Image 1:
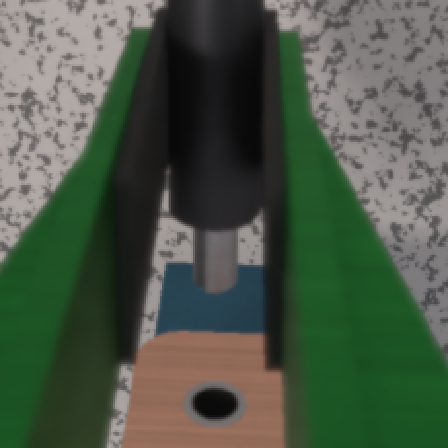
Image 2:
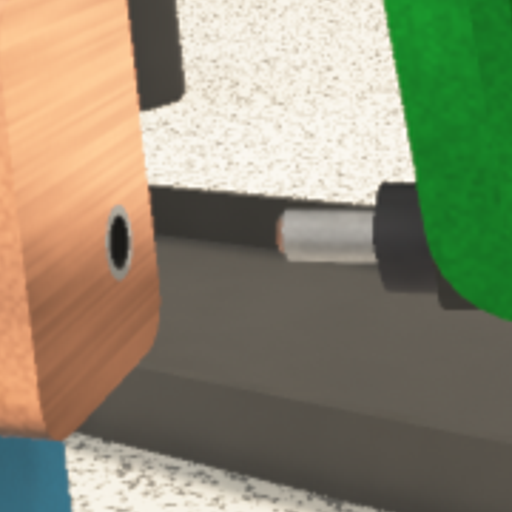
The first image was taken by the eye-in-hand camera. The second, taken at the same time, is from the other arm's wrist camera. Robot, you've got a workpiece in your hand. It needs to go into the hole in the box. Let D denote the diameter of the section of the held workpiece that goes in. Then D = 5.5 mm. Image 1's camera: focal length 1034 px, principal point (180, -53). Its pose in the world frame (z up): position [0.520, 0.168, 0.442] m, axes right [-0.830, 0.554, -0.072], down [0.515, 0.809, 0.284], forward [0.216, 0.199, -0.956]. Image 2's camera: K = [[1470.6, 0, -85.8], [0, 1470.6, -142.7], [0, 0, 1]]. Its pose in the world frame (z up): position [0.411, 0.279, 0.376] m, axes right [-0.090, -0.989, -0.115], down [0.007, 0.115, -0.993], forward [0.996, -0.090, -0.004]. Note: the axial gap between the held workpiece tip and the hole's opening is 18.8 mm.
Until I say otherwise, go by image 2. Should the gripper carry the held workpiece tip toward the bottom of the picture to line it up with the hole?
yes

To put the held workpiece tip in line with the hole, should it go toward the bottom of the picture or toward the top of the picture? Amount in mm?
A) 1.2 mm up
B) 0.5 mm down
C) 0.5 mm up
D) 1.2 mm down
D

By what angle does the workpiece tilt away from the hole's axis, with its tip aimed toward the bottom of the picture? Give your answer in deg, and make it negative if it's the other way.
0

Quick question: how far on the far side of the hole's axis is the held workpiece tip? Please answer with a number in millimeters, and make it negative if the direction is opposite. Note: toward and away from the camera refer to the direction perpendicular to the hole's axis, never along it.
-0.4

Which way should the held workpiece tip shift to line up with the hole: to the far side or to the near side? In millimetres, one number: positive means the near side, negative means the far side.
-0.4
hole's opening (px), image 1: (214, 403)
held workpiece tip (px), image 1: (214, 284)
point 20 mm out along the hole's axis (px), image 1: (214, 270)
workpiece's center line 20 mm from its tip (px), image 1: (215, 138)
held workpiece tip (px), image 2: (281, 234)
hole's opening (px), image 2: (119, 242)
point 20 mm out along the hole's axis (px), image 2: (294, 246)
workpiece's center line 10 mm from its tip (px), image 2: (376, 236)
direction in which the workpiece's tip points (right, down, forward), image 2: [-0.88, 0.10, 0.47]
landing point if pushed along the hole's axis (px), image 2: (117, 231)
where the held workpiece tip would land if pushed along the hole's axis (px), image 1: (214, 410)

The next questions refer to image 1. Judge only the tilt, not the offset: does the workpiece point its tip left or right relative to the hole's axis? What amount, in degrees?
0°
